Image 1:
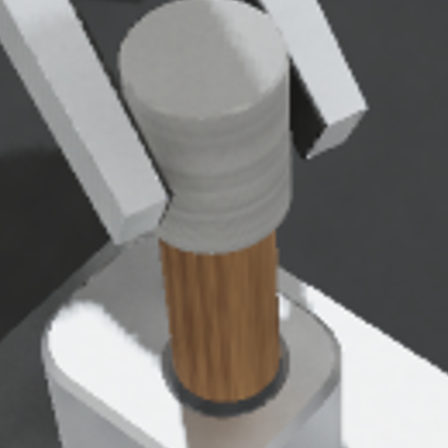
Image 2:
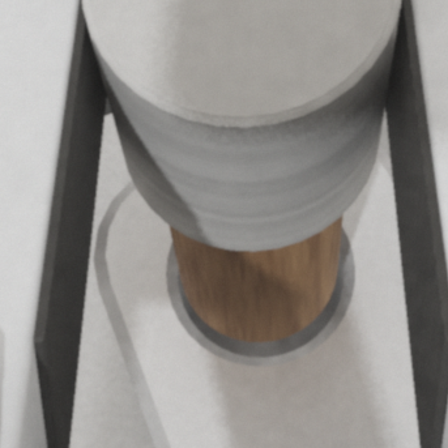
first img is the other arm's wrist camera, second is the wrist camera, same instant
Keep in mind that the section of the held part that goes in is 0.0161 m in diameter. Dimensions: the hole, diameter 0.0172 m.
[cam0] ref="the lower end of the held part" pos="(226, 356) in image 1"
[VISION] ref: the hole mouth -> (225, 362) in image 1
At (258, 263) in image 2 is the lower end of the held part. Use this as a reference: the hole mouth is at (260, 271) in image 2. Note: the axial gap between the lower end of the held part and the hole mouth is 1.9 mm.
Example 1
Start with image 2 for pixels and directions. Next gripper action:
It's lined up and straight, so guide it straight in.
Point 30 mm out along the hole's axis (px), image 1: (215, 241)
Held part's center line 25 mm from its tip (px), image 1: (218, 255)
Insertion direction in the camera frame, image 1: [0.02, 0.65, 0.76]
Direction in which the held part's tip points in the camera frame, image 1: [0.02, 0.65, 0.76]
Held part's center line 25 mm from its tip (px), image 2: (253, 182)
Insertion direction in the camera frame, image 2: [0.00, 0.44, 0.90]
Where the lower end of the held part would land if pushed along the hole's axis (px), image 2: (258, 268)
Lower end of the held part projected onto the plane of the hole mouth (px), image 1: (227, 363)
